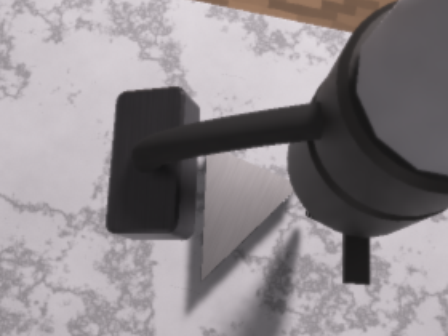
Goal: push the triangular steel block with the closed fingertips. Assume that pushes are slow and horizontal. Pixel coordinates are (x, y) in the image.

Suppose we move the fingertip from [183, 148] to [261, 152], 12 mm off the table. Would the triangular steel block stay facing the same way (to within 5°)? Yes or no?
No
